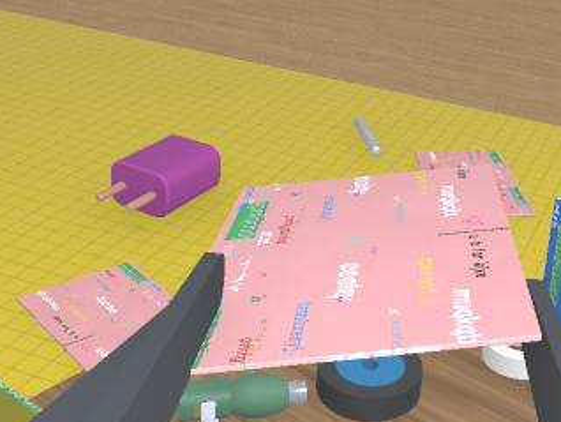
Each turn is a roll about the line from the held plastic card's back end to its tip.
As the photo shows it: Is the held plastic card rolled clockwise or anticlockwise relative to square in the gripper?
Anticlockwise
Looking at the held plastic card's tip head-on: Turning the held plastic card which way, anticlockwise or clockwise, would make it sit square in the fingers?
Anticlockwise
